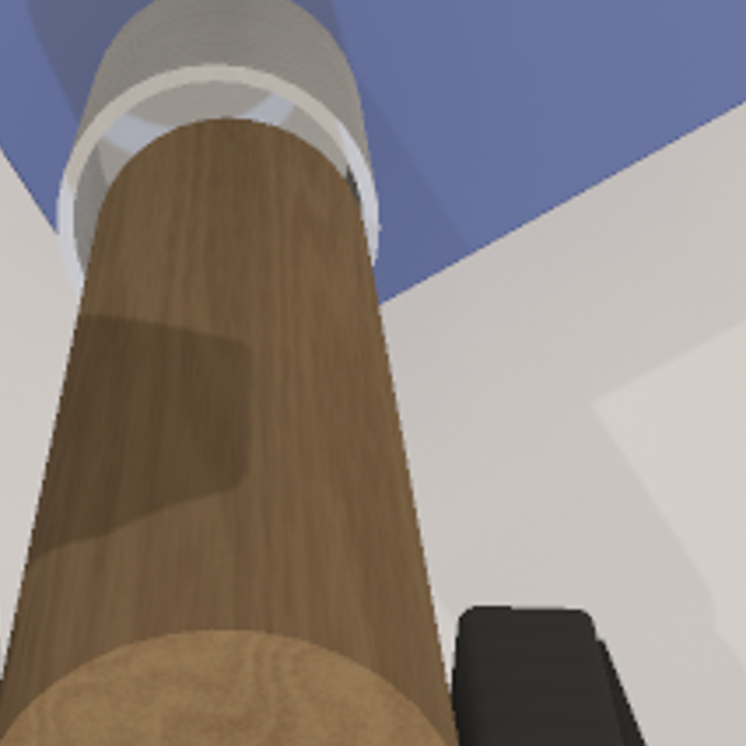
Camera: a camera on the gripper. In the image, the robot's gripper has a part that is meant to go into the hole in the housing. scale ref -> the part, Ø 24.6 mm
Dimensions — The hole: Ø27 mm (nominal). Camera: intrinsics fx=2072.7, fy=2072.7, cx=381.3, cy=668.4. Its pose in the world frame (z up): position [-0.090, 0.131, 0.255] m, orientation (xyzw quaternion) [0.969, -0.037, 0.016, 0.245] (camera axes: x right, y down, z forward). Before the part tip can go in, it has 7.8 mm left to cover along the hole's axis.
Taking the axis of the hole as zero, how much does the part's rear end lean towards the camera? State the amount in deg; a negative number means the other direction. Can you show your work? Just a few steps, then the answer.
If it were straight, the part would be seen about 17° from end-on
It's seen about 17° from end-on
Its rear end leans 17 - 17 = 0°
Answer: 0
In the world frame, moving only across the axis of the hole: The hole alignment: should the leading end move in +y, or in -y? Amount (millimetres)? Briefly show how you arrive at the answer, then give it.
Move right ≈ -1.3 mm, along [0.99, -0.15, 0.00]
Move away from the camera ≈ -0.1 mm, along [-0.15, -0.99, 0.00]
y: -1.3 × -0.15 + -0.1 × -0.99 = 0.3 mm
Answer: +y, 0.3 mm
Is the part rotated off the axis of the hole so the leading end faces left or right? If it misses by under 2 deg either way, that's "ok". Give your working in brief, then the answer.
Leading end at [231, 254]
50 mm back along its center line: [228, 475]
If it were straight, that would be at [220, 471]
The difference has a component of 7.8 px right
At about 14.6 px/mm, that's 7.8 / 14.6 = 0.5 mm
Its rear end leans asin(0.5 / 50) = 1° that way, so its leading end points left
Answer: ok
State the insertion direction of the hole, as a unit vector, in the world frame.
[0.00, 0.00, -1.00]
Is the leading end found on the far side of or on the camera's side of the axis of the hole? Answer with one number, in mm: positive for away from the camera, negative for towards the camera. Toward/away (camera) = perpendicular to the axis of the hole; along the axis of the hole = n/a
0.1
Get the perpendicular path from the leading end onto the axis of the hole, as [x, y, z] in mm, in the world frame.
[-1.2, 0.3, 0.0]
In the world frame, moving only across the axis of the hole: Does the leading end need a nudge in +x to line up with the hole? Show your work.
Move right ≈ -1.3 mm, along [0.99, -0.15, 0.00]
Move away from the camera ≈ -0.1 mm, along [-0.15, -0.99, 0.00]
x: -1.3 × 0.99 + -0.1 × -0.15 = -1.3 mm
Answer: no
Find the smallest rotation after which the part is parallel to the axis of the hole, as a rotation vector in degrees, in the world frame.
[0, -1, 0]
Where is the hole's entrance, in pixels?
[218, 228]
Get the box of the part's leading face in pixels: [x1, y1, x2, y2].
[94, 119, 366, 382]
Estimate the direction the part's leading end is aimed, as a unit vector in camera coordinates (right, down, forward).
[-0.06, -0.48, 0.88]
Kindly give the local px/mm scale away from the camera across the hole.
10.5
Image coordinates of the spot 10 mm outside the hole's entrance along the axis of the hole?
[216, 260]
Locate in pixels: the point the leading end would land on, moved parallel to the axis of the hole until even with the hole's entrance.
[232, 230]
